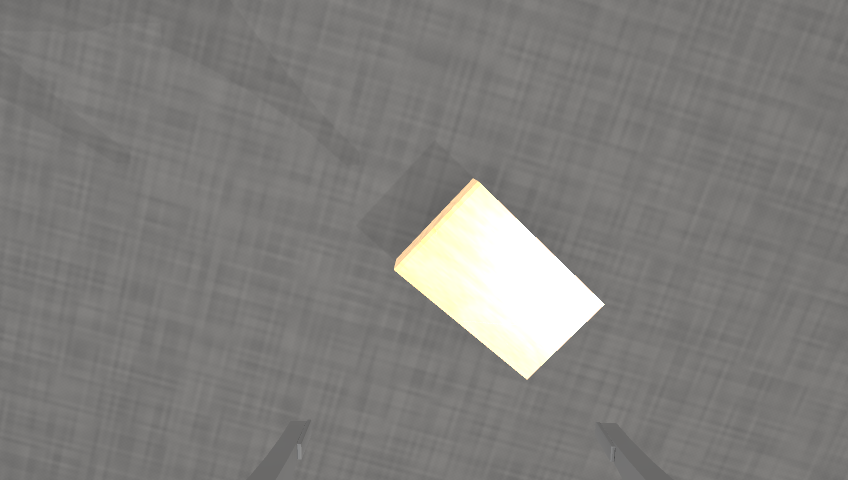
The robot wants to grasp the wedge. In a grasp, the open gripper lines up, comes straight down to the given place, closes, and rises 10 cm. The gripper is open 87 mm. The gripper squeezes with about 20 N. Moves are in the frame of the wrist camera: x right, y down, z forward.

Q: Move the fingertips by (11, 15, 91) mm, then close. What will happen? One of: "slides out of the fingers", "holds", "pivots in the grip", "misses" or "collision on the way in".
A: misses
